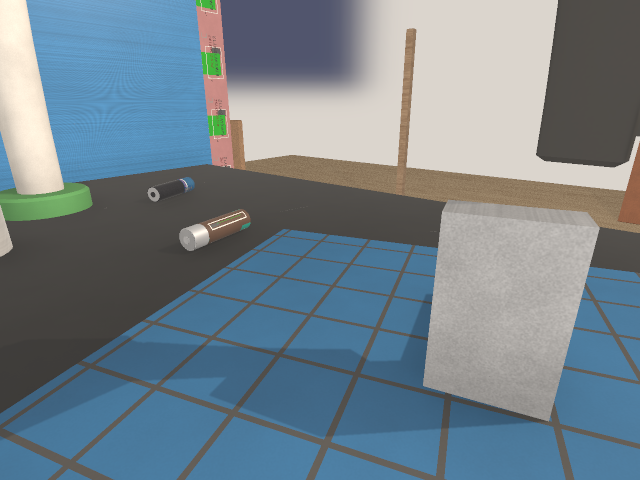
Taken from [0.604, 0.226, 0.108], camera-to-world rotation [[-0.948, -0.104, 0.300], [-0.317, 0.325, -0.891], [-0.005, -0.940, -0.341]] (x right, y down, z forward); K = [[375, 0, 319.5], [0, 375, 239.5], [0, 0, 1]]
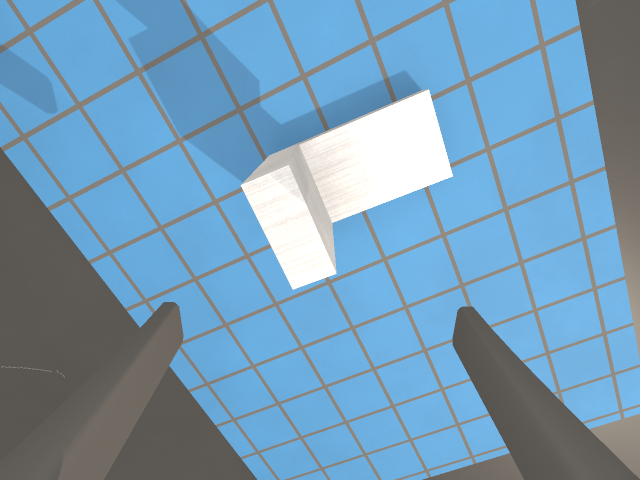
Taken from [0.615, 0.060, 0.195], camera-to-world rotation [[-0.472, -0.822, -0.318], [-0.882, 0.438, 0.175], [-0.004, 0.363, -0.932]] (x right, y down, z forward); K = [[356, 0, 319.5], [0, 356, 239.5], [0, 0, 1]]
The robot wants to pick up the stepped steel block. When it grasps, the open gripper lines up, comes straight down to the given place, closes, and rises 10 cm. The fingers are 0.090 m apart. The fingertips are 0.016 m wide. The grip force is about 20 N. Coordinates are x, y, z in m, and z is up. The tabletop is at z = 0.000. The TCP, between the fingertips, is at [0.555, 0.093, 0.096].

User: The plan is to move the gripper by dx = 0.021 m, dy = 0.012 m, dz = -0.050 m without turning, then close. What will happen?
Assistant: It's held firmly, and lifts cleanly.
